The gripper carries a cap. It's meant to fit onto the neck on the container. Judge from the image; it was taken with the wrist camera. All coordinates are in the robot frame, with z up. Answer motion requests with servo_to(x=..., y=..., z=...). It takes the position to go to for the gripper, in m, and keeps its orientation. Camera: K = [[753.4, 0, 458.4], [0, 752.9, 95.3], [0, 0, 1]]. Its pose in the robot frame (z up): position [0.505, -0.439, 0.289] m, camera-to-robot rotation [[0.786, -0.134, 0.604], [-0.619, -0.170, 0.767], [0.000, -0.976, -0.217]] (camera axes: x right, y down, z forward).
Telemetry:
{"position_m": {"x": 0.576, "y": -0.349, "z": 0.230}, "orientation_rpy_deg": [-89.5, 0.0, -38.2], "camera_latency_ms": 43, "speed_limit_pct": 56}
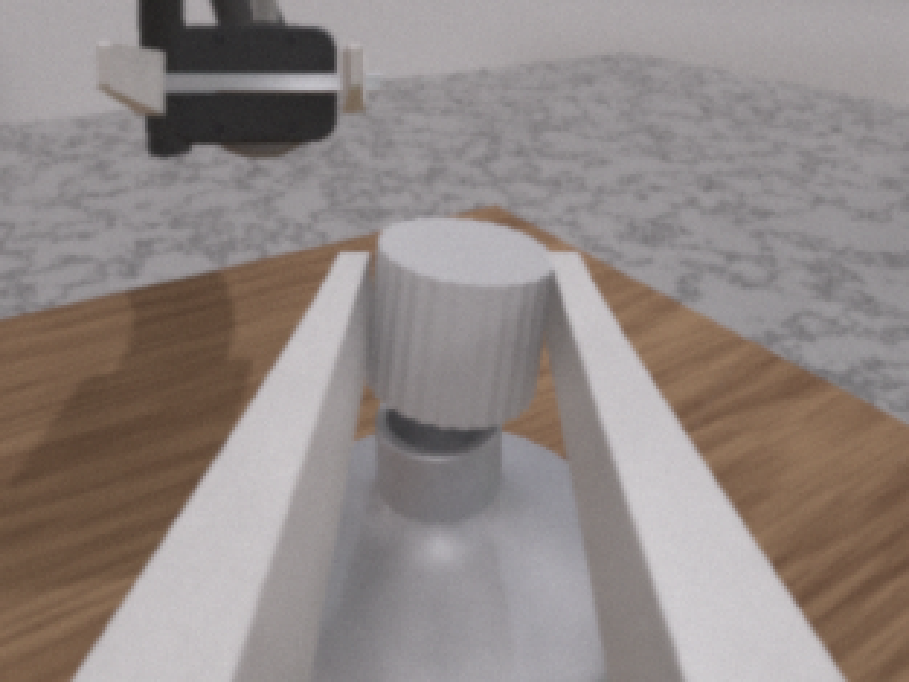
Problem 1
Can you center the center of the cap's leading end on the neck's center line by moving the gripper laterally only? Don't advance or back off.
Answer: servo_to(x=0.575, y=-0.347, z=0.230)
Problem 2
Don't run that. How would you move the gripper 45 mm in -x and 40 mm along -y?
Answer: servo_to(x=0.531, y=-0.389, z=0.230)
